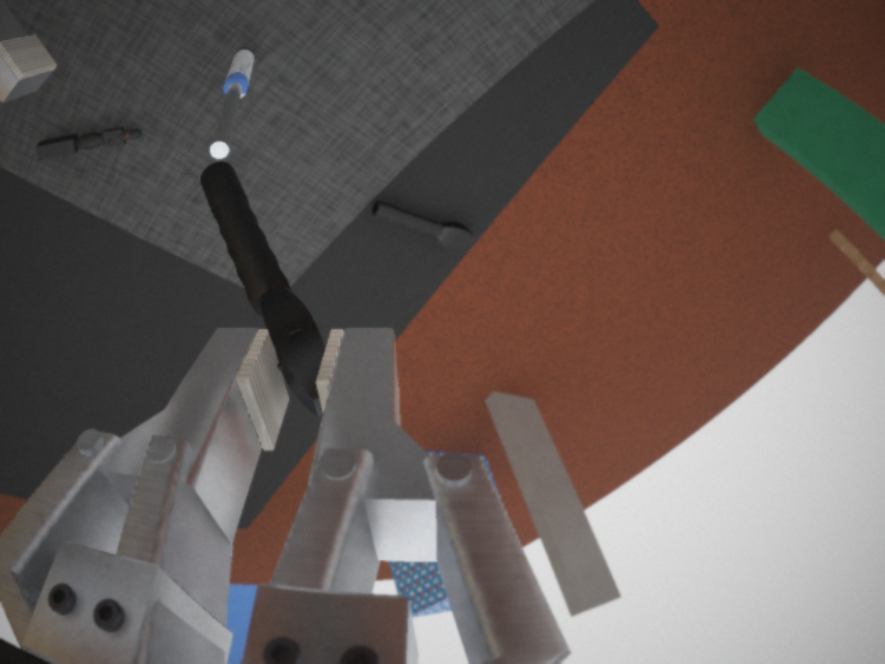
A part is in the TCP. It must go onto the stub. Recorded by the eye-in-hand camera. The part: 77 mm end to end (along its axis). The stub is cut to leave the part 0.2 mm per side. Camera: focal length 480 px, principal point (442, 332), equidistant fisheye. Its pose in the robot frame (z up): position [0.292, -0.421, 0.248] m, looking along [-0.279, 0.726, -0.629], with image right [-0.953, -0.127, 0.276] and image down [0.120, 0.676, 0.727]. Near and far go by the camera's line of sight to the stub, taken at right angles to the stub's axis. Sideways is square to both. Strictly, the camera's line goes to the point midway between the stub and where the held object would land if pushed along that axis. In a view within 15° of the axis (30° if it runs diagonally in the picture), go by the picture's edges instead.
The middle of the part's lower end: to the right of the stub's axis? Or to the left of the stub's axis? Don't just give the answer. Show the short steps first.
Leading end at (217, 176), stub at (219, 150)
Gap along the axis ≈ 18.1 mm
Pushed straight on, it lands at (223, 149)
Its miss has a component of 3.4 px right
Scale that way ≈ 3.06 px/mm
Offset = 3.4 / 3.06 = 1.1 mm
Final answer: right
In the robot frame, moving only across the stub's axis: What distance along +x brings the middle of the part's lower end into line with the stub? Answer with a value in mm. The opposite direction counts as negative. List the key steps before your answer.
Move right ≈ -1.1 mm, along [-0.95, 0.32, 0.00]
Move to the far side ≈ 0.6 mm, along [0.32, 0.95, 0.00]
x: -1.1 × -0.95 + 0.6 × 0.32 = 1.2 mm
Final answer: 1.2
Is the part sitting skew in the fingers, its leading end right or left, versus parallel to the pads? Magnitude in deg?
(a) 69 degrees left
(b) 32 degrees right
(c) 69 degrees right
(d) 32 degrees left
d
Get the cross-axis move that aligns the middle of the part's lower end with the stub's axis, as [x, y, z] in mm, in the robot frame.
[1.3, 0.2, 0.0]
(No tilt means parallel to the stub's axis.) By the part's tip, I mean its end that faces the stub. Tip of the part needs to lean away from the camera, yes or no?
Yes
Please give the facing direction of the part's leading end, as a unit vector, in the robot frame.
[0.31, -0.16, -0.94]
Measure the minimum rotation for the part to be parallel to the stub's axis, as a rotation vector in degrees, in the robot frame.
[9, 18, 0]
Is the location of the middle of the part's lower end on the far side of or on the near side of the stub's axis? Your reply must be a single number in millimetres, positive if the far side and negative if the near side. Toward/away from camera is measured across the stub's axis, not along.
-0.6
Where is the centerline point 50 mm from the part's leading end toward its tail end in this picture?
(274, 303)
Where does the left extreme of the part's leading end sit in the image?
(200, 176)
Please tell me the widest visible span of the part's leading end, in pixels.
36 px
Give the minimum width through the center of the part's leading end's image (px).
28 px
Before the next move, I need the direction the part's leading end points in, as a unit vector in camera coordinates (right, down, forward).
[-0.53, -0.75, 0.39]
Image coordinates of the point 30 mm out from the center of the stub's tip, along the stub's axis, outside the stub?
(208, 198)
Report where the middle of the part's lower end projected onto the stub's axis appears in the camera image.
(213, 177)
